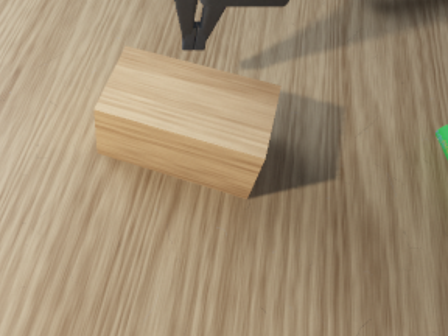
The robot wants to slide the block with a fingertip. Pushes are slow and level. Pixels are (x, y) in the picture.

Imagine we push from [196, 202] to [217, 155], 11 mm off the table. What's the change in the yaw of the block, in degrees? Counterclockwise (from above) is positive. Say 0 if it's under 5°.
22
